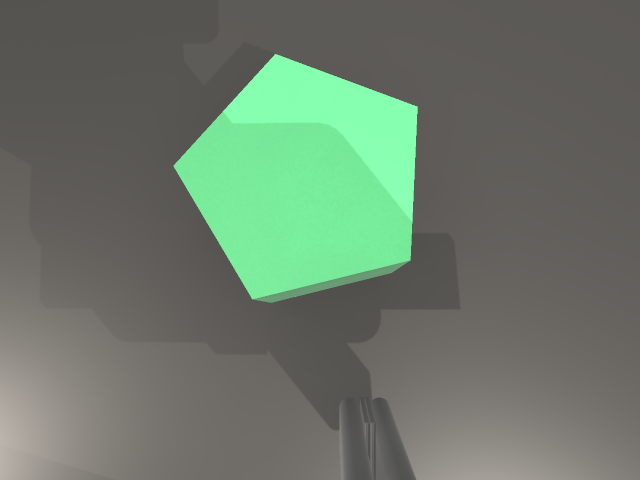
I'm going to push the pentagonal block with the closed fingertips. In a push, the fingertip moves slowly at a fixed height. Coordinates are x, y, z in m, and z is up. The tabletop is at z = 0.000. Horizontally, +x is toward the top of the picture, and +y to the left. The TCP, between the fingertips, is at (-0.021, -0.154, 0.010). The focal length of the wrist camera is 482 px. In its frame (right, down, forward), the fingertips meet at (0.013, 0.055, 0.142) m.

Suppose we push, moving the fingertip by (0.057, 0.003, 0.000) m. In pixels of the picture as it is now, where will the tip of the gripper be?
(352, 236)

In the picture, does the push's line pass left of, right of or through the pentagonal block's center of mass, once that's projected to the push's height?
Right of it

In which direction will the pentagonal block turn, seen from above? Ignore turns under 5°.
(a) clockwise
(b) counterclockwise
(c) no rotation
b

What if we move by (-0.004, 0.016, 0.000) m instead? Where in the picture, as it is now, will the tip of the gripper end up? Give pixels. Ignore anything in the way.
(309, 440)

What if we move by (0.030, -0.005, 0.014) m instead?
(386, 323)
